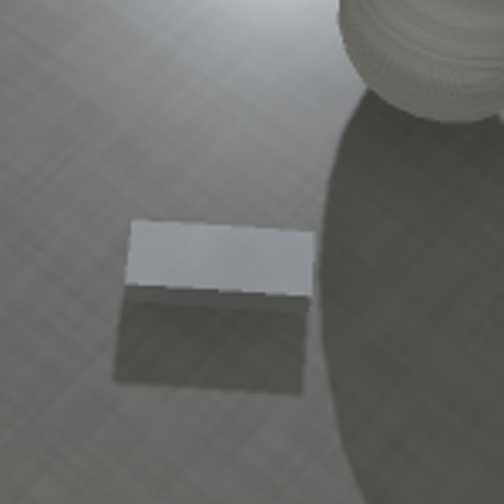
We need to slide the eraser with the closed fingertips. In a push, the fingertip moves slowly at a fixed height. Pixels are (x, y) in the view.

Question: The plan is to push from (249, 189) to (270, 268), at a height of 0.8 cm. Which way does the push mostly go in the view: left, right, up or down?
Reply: down

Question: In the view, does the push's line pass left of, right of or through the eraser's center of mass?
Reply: Right of it

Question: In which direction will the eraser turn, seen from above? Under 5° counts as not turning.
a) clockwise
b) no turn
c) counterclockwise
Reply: a
